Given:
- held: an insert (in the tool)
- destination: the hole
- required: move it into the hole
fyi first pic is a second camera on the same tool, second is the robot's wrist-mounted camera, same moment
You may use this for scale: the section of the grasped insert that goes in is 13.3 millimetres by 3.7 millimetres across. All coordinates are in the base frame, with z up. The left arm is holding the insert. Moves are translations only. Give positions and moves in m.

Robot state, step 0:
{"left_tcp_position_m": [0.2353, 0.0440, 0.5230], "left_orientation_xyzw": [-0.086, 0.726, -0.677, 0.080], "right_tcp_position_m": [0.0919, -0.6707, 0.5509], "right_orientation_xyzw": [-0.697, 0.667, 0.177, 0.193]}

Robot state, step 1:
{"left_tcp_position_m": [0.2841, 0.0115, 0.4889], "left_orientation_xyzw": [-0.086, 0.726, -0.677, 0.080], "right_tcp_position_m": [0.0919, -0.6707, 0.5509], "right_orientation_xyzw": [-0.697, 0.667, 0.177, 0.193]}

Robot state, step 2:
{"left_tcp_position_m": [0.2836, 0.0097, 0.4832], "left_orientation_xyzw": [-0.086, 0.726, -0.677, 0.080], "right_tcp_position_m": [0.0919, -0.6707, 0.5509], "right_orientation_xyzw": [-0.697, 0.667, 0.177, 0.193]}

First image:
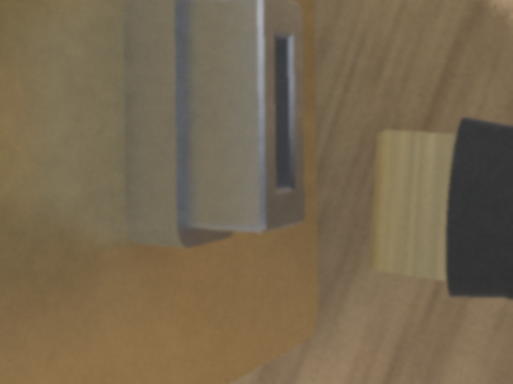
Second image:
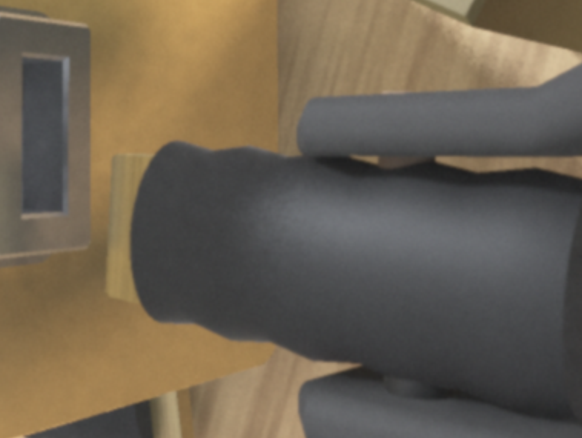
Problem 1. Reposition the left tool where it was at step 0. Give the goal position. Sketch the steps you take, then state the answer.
Now at [0.2836, 0.0097, 0.4832]
Move by [-0.0483, 0.0343, 0.0398]
x: 0.2836 - 0.0483 = 0.2353
y: 0.0097 + 0.0343 = 0.0440
z: 0.4832 + 0.0398 = 0.5230
Answer: [0.2353, 0.0440, 0.5230]
